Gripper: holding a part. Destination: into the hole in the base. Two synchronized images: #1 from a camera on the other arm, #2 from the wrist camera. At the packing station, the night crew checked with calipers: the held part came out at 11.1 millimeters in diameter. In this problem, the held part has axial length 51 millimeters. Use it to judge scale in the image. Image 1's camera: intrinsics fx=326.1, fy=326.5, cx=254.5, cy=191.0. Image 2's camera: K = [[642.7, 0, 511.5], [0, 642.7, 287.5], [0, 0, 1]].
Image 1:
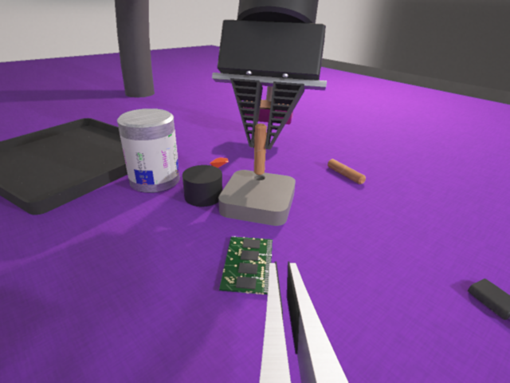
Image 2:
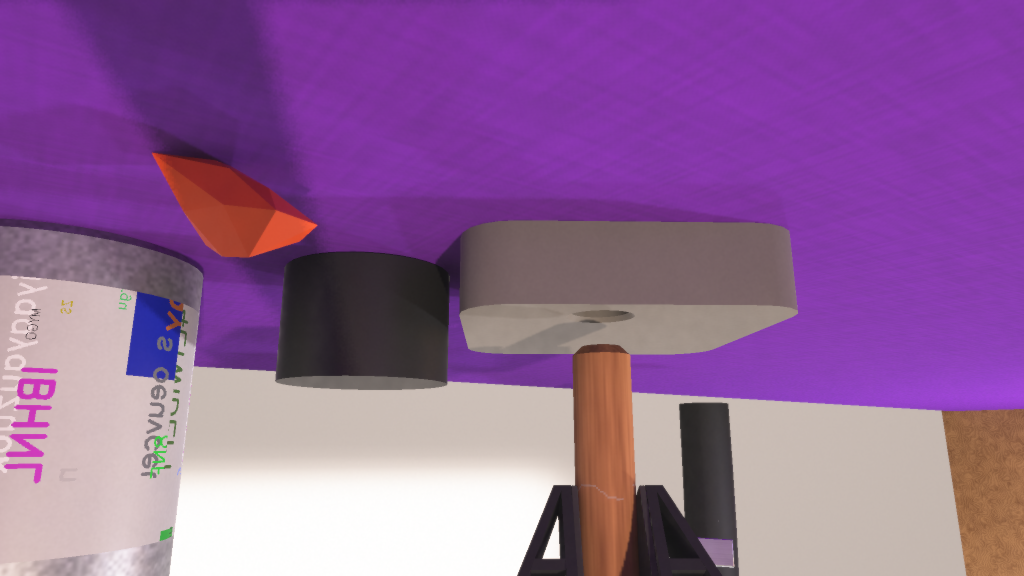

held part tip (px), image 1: (259, 173)
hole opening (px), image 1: (259, 177)
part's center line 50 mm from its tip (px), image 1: (260, 125)
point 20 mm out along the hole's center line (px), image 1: (259, 159)
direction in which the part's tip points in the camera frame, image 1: [-0.03, 0.86, 0.52]
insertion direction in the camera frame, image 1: [-0.03, 0.86, 0.52]
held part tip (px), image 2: (600, 346)
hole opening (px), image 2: (600, 316)
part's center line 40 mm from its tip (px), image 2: (607, 568)
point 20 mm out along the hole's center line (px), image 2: (603, 422)
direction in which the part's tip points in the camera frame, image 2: [0.00, -0.97, 0.23]
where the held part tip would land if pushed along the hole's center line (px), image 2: (599, 318)
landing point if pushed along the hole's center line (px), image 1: (258, 178)
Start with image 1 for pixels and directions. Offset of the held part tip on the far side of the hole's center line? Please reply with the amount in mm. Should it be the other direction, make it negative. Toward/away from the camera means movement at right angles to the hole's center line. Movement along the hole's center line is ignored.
-1.6
